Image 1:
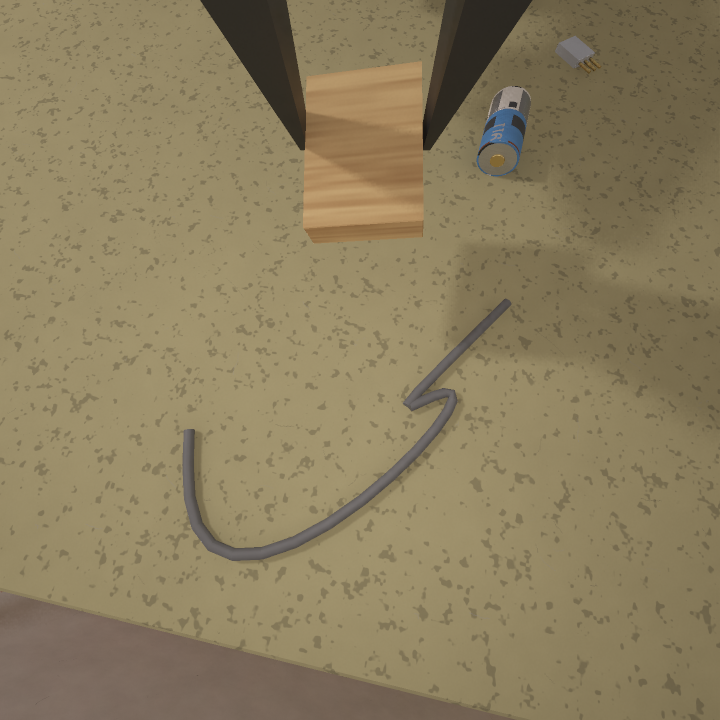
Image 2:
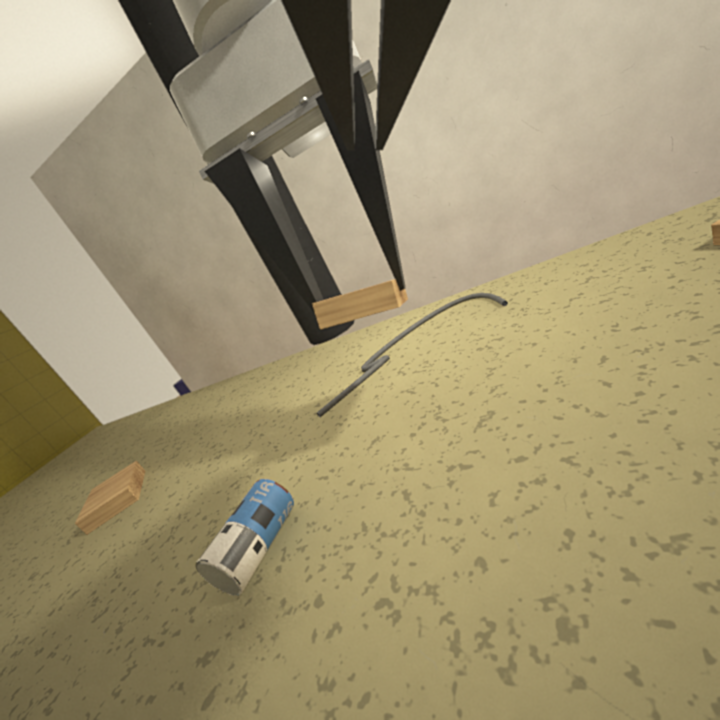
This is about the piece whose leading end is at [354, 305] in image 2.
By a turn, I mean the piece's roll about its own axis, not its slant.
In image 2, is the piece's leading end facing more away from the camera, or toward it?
Toward
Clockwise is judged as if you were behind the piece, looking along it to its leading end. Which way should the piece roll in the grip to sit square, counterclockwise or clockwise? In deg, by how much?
Clockwise, 8°
